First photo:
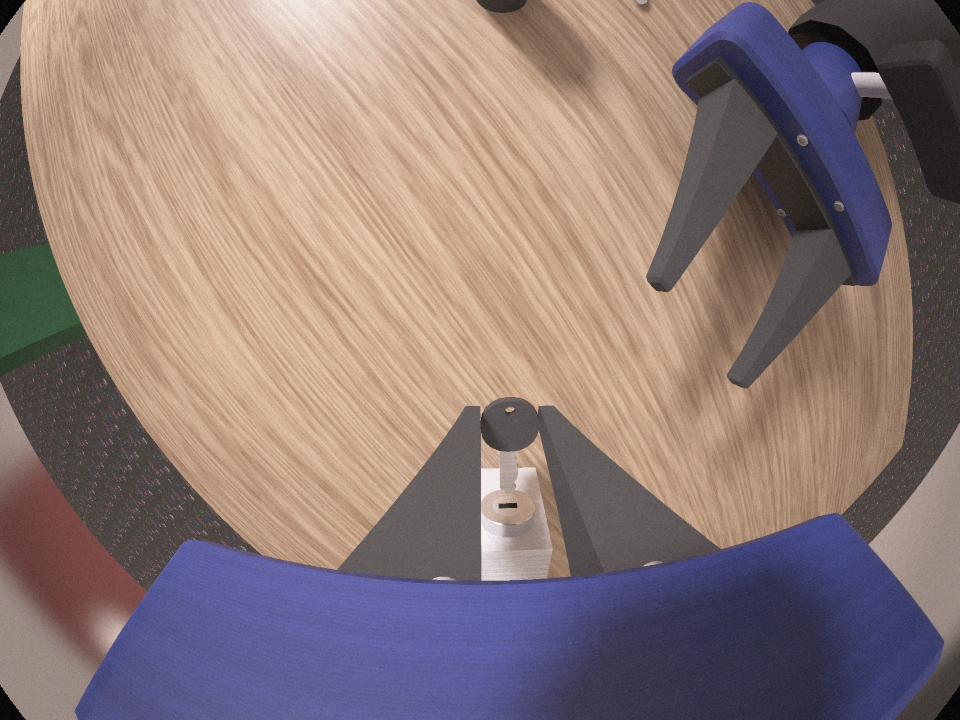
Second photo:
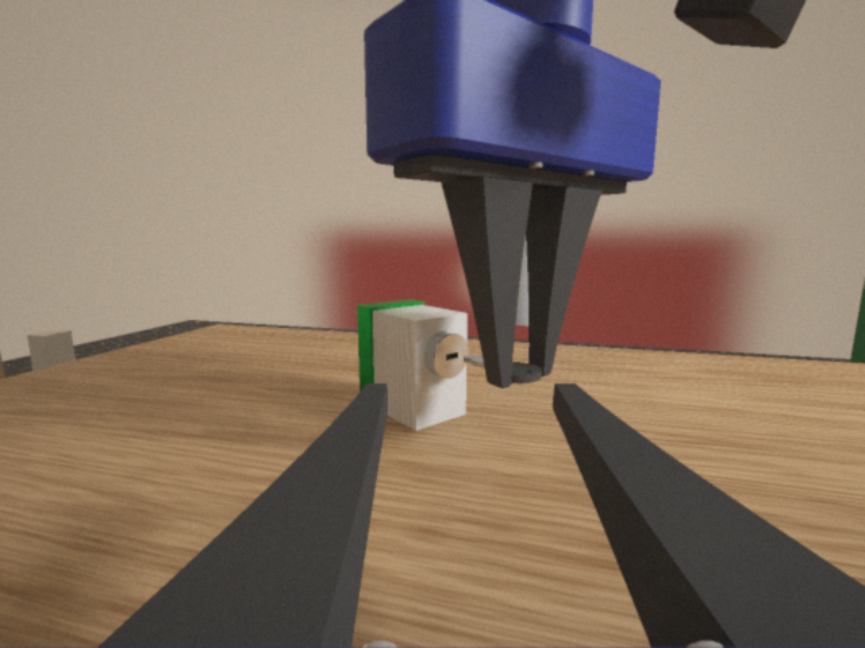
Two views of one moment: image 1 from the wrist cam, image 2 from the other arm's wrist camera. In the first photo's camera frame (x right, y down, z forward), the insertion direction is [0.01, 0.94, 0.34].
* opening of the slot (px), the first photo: [507, 505]
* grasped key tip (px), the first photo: [508, 491]
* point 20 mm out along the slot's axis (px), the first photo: [509, 471]
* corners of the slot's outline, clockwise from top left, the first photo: [498, 503], [516, 503], [517, 507], [498, 508]
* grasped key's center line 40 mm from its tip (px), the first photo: [509, 410]
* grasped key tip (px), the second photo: [464, 357]
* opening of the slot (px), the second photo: [452, 356]
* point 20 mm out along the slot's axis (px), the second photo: [478, 364]
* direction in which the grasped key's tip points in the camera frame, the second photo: [-0.65, -0.14, 0.75]
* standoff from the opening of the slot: 9.9 mm
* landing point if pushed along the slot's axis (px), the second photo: [452, 354]
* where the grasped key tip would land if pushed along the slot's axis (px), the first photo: [507, 507]
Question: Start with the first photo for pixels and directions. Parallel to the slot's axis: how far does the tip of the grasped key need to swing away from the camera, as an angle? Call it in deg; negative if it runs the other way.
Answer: 0
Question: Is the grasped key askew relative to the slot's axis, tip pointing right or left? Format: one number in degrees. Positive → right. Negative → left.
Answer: 1
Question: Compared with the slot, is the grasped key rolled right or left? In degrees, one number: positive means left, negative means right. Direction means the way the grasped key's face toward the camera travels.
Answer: 0
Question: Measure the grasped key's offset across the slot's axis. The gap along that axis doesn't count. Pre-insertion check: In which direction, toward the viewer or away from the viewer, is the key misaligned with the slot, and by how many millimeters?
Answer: Toward the viewer, 1.1 mm
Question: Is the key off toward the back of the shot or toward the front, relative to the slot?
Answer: Toward the front
